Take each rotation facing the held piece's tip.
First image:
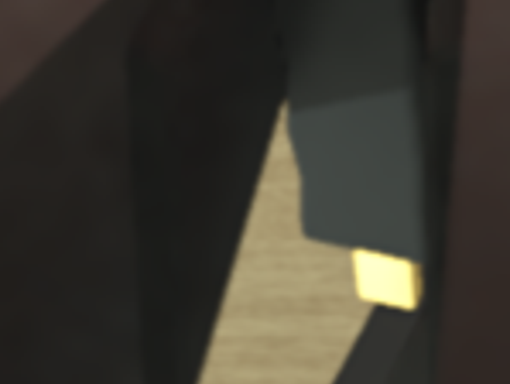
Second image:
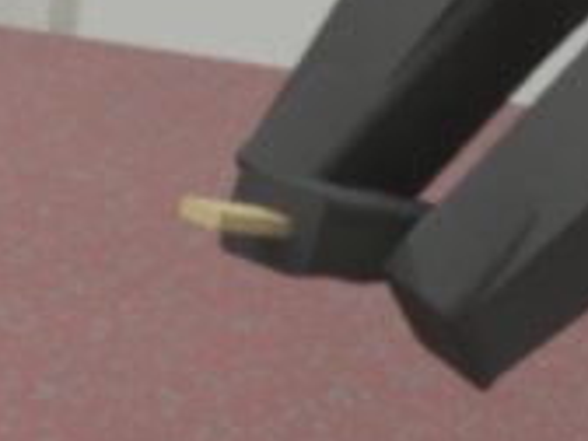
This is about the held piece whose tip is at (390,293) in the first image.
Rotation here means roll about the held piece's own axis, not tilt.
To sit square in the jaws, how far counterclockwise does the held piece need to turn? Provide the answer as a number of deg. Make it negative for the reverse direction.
-15
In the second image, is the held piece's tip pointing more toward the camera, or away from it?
toward
